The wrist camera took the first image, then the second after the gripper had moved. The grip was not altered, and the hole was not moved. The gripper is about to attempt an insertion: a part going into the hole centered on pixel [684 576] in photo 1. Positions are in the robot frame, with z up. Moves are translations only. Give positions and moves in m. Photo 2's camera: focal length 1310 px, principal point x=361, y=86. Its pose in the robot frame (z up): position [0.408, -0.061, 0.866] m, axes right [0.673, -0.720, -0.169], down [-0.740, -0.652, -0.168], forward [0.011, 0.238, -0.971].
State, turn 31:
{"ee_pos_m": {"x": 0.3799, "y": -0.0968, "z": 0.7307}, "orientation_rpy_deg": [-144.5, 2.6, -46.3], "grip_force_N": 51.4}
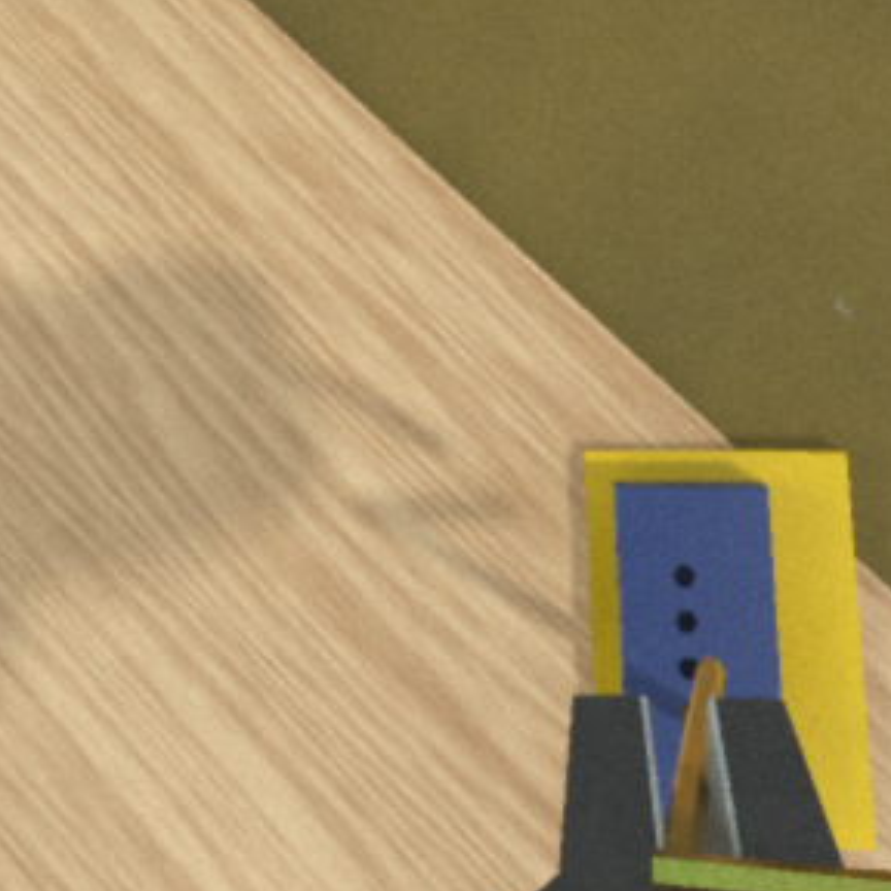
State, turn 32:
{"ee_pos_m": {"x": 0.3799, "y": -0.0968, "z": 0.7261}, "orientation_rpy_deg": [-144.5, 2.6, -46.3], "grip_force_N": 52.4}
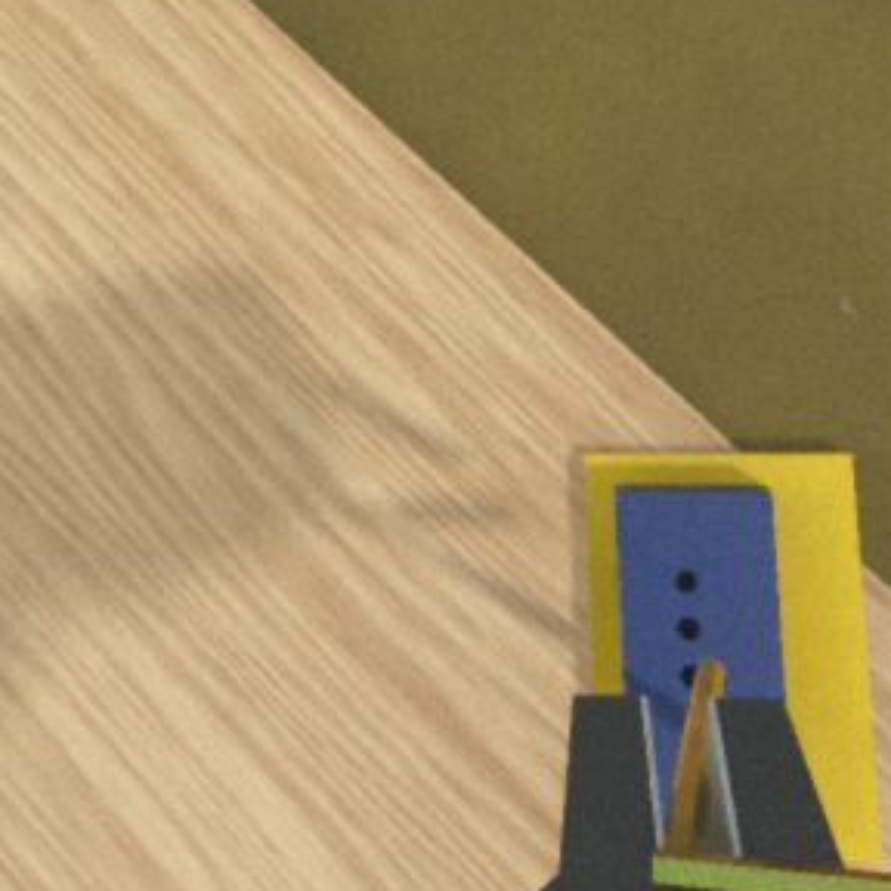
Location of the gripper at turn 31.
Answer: {"x": 0.3799, "y": -0.0968, "z": 0.7307}
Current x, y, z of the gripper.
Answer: {"x": 0.3799, "y": -0.0968, "z": 0.7261}
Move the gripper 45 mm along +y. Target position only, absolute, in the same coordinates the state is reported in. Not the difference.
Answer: {"x": 0.3799, "y": -0.0518, "z": 0.7261}
